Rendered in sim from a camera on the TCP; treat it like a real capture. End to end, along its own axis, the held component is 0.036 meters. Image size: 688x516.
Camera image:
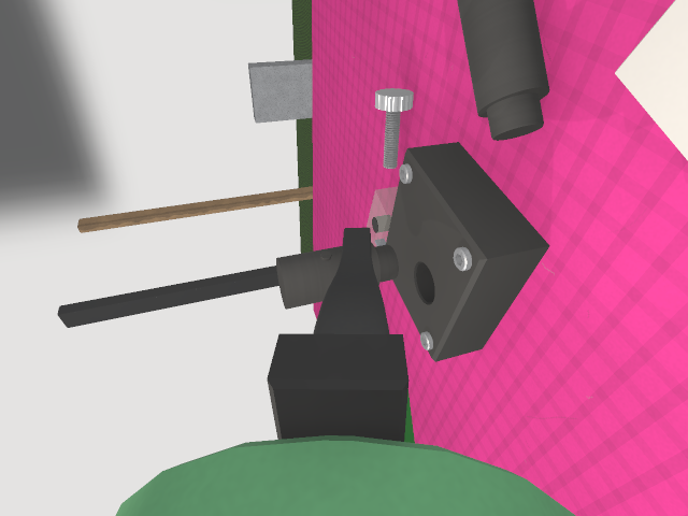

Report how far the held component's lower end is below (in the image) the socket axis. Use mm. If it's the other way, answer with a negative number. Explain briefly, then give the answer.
Tip at (391, 261), socket at (423, 283)
Gap along the axis ≈ 8.8 mm
Pushed straight in, it lands at (416, 256)
Its miss has a component of 27.3 px toward the top of the picture
Scale that way ≈ 3.1 px/mm
Offset = 27.3 / 3.1 = 8.8 mm
=> -8.8
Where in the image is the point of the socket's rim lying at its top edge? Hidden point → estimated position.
(419, 263)
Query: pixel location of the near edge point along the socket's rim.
(432, 282)
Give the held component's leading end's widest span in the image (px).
34 px
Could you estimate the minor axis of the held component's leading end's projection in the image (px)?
12 px
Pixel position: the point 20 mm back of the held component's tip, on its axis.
(331, 273)
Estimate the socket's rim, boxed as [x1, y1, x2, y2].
[414, 263, 434, 303]
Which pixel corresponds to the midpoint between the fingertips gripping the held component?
(357, 263)
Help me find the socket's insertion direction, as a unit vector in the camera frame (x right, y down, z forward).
[0.95, -0.18, 0.25]
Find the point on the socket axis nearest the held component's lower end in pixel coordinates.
(398, 288)
